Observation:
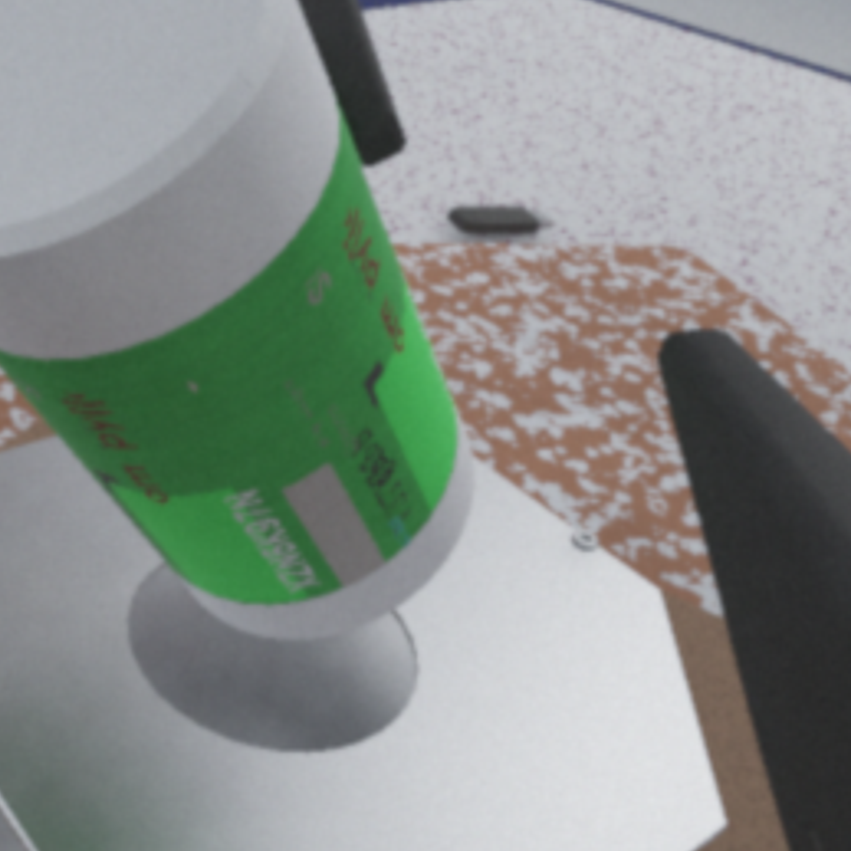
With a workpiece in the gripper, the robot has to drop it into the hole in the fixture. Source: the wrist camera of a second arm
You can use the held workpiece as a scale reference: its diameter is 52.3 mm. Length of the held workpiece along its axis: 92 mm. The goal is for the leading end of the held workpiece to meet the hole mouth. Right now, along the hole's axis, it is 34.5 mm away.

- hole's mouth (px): (273, 635)
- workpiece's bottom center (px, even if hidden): (319, 500)
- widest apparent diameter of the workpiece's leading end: 290 px
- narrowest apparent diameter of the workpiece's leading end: 235 px
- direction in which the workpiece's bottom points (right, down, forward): [0.40, 0.56, 0.72]
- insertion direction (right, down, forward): [-0.13, 0.82, 0.55]
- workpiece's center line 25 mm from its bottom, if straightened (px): (351, 373)
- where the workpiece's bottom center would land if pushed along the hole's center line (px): (281, 648)
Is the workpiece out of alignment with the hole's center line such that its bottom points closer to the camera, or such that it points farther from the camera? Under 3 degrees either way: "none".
farther
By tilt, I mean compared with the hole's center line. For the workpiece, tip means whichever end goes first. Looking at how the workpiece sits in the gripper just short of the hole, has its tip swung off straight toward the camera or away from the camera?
Its tip has swung 27° away from the camera.
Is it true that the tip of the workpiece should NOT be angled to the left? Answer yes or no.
no
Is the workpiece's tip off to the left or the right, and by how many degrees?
The right, 25°
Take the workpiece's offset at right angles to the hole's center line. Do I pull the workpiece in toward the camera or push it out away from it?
Push it out away from the camera, 2.6 mm.
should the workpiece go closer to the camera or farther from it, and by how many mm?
farther from the camera, 2.6 mm
